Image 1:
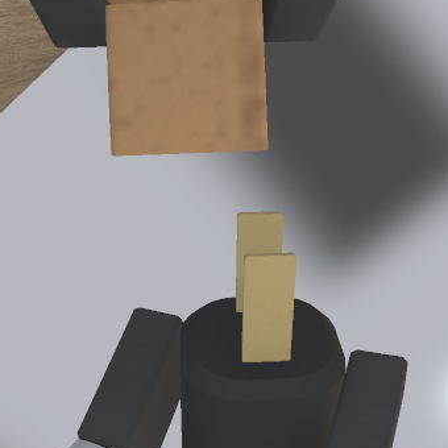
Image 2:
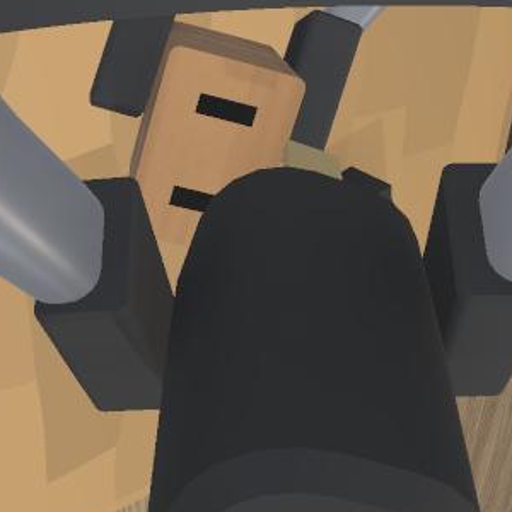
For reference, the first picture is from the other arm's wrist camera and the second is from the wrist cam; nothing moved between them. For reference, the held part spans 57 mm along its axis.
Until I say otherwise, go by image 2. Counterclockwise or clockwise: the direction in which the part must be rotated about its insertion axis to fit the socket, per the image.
counterclockwise

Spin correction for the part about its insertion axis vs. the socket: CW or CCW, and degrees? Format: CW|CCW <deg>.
CCW 2

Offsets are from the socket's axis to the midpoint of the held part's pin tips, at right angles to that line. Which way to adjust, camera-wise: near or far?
Near.

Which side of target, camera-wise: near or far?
Far.

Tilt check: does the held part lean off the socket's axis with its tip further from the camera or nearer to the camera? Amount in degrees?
nearer, 10 degrees

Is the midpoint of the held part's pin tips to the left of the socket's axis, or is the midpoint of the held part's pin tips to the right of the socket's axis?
right

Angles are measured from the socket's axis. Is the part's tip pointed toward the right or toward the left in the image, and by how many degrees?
Toward the right, 10°

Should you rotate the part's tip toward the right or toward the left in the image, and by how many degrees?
Toward the left, 10°

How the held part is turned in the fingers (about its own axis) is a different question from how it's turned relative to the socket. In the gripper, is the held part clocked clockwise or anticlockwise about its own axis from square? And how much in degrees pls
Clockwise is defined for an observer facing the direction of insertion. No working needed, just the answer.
clockwise, 23 degrees
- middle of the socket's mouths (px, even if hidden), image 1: [193, 144]
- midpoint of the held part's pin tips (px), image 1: [264, 232]
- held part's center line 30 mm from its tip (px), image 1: [257, 410]
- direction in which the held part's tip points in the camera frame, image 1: [0.00, -0.97, -0.26]
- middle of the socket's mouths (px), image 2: [212, 156]
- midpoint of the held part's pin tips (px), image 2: [291, 196]
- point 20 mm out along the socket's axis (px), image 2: [222, 200]
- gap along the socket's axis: 0.0119 m
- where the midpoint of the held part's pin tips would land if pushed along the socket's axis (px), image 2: [278, 170]
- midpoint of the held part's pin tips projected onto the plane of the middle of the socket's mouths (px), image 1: [261, 141]

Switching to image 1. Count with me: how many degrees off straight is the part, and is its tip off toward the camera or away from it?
14 degrees, toward the camera.

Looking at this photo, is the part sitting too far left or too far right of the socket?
It's sitting too far right.
